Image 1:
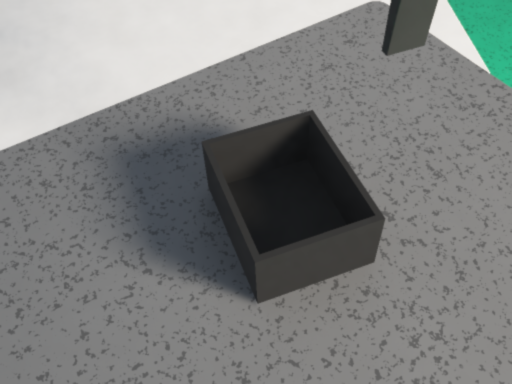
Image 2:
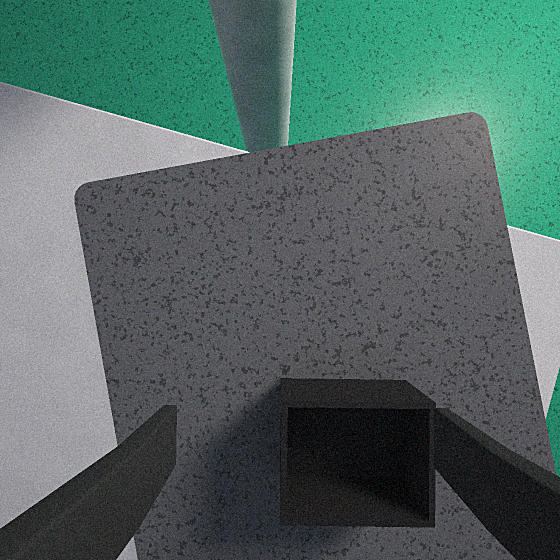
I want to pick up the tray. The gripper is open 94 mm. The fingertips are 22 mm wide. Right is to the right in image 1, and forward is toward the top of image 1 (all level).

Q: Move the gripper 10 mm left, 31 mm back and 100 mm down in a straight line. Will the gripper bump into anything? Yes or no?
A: Yes
